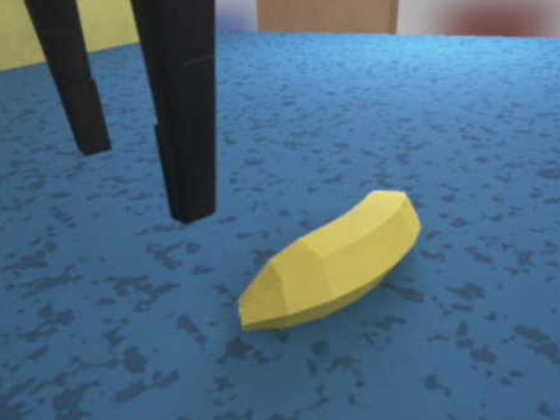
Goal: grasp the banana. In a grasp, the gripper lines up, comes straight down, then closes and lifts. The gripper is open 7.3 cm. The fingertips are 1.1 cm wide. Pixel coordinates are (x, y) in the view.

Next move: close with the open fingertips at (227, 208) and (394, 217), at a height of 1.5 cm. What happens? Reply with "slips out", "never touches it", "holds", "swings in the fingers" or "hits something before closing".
hits something before closing
